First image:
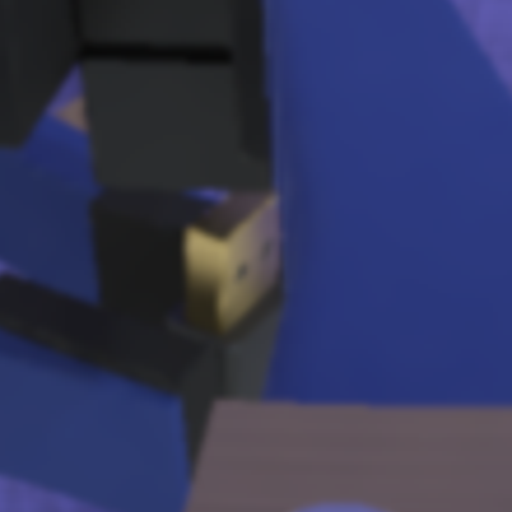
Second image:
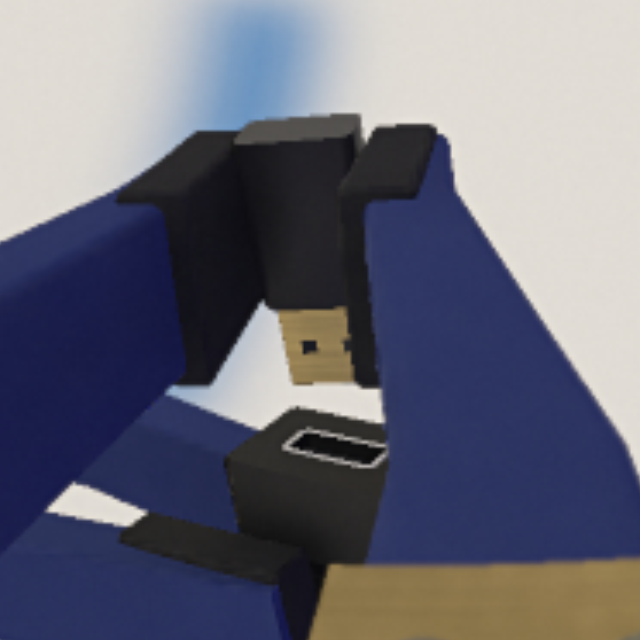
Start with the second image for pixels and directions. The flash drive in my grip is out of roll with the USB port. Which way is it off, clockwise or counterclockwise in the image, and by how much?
Counterclockwise, by 21°.
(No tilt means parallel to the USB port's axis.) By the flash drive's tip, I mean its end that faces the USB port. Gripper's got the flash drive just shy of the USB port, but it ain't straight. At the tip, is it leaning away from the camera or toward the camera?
Away
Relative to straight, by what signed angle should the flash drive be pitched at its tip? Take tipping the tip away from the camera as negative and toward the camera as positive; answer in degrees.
+6°
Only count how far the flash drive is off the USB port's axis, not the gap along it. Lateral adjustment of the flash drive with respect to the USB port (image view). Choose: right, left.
Left
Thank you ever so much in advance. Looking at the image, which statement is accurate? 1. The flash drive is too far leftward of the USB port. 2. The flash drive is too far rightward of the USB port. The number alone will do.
2
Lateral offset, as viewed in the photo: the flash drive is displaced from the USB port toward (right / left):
Right
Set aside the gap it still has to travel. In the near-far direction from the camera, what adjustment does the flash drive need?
Move it nearer the camera.
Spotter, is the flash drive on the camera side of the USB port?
No
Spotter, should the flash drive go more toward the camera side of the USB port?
Yes
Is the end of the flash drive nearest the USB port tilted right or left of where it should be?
right
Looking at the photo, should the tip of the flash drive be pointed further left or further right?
It should be pointed further left.
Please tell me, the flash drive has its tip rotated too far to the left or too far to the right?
Too far to the right.
